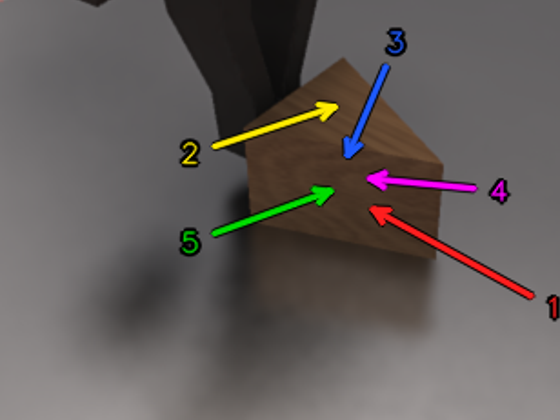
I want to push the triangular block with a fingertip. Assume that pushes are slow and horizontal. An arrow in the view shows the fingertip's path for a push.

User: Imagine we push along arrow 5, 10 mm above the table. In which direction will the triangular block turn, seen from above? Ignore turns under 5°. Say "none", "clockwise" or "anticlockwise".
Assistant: clockwise
